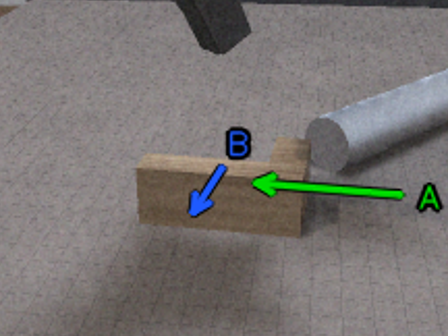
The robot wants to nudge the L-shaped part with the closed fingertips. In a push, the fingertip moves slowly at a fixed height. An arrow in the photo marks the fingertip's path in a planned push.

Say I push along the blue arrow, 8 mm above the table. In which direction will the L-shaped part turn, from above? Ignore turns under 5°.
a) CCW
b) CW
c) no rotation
a
